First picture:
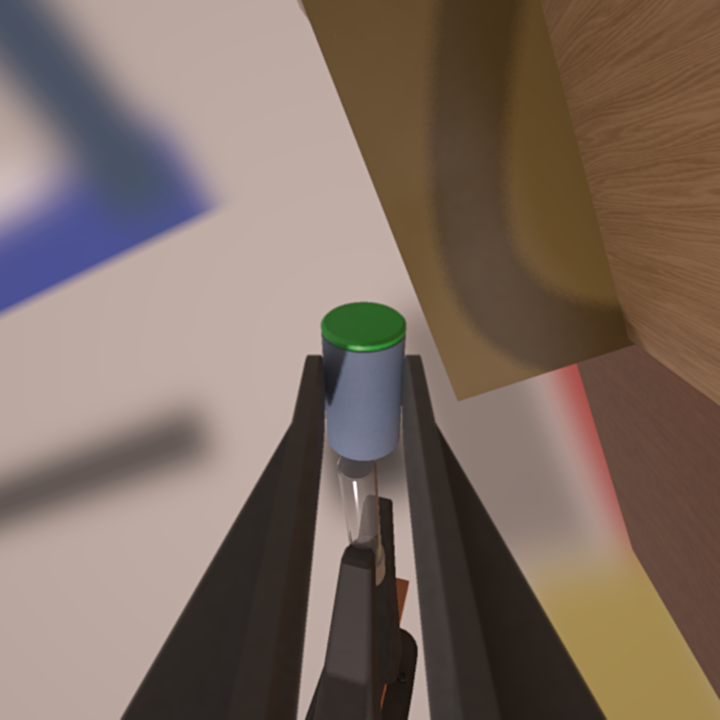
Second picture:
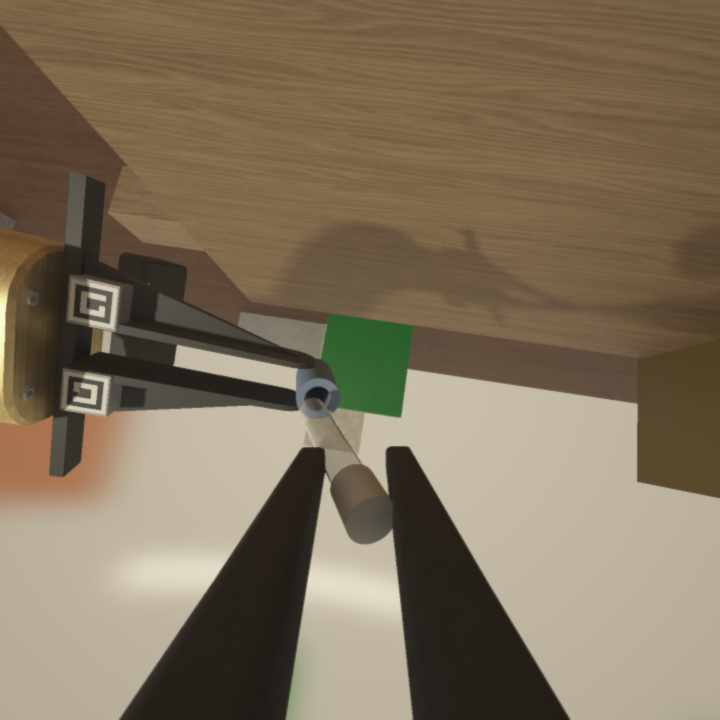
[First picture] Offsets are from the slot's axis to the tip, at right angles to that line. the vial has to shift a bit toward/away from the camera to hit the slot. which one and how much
away, 2.7 mm
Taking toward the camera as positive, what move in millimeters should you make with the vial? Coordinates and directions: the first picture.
-2.7 mm
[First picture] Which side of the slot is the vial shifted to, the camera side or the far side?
The camera side, 2.7 mm.
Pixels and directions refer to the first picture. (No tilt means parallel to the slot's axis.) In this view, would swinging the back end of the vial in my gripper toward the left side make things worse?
No
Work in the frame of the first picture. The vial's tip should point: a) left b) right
b
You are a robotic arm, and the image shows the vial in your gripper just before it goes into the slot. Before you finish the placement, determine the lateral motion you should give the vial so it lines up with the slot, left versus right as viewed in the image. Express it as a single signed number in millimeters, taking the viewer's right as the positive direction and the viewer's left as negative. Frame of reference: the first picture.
+1.8 mm
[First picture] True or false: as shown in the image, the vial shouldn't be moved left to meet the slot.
True
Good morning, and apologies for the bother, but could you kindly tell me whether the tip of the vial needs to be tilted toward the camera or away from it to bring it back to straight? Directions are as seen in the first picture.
Away
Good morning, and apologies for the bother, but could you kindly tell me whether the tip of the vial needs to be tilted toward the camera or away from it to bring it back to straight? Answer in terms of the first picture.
Away
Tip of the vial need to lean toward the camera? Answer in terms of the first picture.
No
